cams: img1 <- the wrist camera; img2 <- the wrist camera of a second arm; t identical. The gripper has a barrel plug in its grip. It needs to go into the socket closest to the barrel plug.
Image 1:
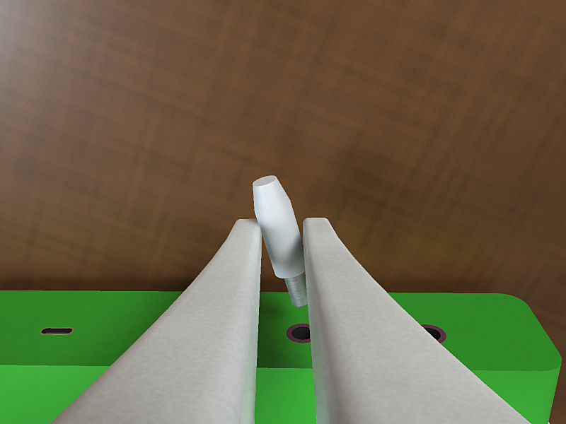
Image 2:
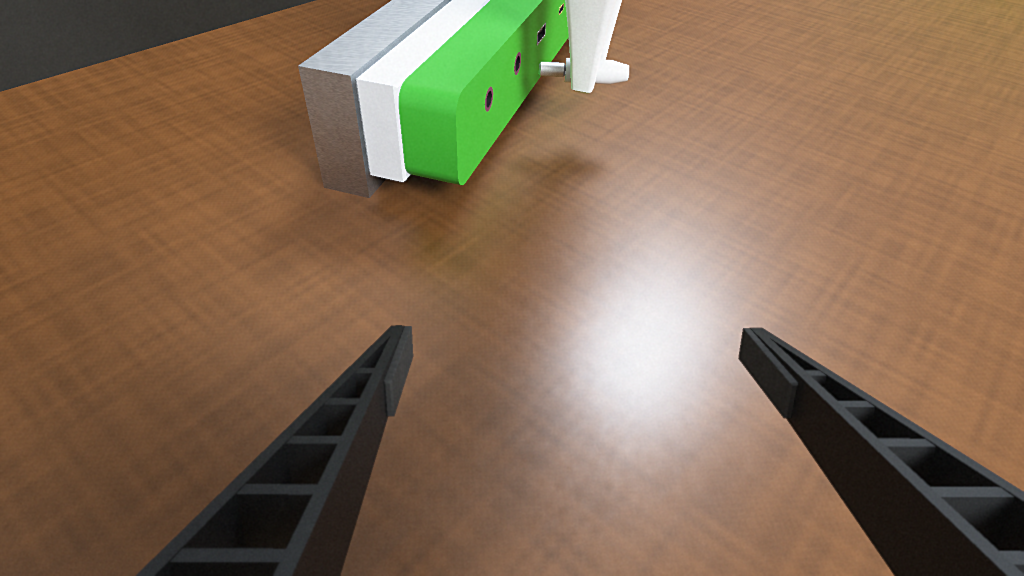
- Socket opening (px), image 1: (302, 333)
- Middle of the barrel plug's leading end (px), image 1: (302, 303)
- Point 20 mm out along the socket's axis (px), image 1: (302, 269)
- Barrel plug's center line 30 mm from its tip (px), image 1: (271, 204)
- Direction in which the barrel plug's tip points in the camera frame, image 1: [0.27, 0.89, 0.38]
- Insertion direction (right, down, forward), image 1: [0.02, 0.92, 0.40]
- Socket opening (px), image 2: (517, 63)
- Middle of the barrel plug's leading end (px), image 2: (538, 68)
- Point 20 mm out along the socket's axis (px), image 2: (564, 71)
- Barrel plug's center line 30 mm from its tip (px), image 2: (612, 72)
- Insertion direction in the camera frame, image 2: [-0.95, -0.24, 0.21]
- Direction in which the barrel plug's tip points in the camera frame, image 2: [-1.00, -0.06, 0.03]
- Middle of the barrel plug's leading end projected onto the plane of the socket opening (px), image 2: (517, 65)
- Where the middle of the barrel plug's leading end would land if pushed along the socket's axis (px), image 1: (302, 331)
